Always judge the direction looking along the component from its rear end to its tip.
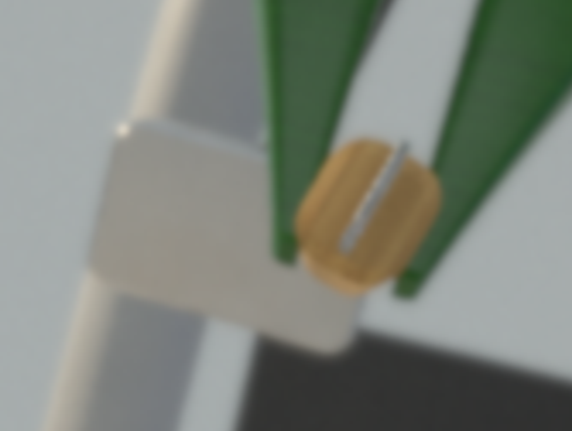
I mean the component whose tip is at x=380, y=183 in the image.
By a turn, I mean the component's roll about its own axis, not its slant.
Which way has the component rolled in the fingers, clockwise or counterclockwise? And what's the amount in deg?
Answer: Counterclockwise, 13 degrees
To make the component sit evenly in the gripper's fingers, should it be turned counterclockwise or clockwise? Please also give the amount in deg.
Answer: Clockwise, 13 degrees
